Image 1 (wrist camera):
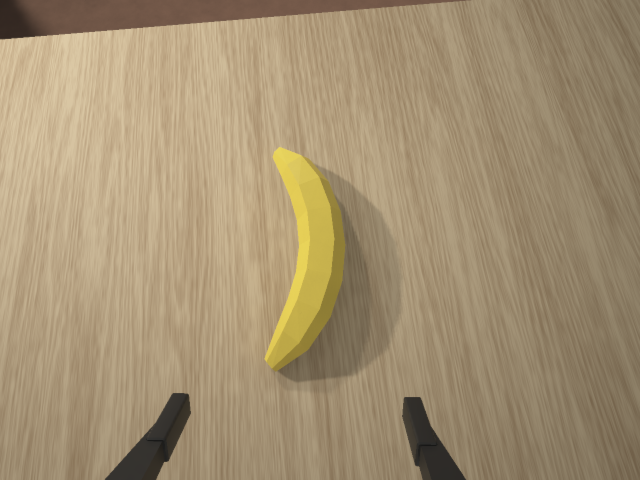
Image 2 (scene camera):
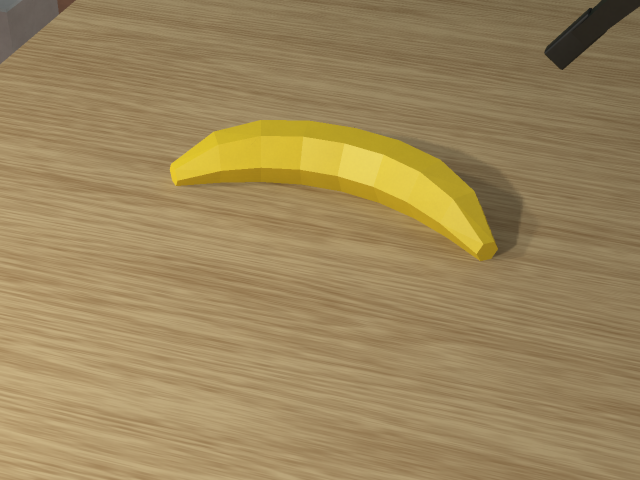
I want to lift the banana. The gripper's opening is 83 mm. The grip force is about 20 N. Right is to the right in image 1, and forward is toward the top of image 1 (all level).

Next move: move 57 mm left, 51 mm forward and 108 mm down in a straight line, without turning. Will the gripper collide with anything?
Yes
